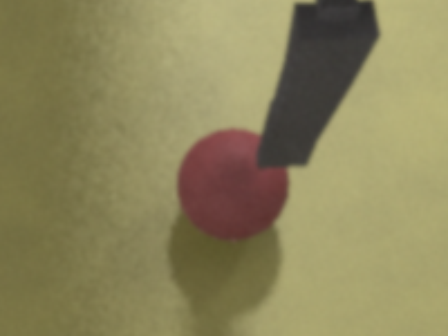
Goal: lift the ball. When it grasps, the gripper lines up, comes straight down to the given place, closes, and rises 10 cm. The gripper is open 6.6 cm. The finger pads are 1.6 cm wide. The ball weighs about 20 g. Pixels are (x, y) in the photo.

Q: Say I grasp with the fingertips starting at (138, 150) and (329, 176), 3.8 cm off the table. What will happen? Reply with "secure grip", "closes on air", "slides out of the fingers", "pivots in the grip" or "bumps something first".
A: slides out of the fingers
